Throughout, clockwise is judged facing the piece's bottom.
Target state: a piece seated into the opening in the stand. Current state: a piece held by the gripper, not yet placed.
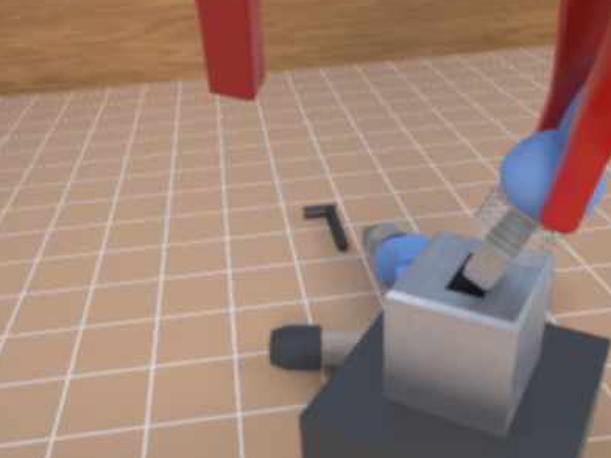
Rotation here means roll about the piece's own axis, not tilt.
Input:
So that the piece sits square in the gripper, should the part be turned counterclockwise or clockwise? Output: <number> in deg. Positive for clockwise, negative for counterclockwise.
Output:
+20
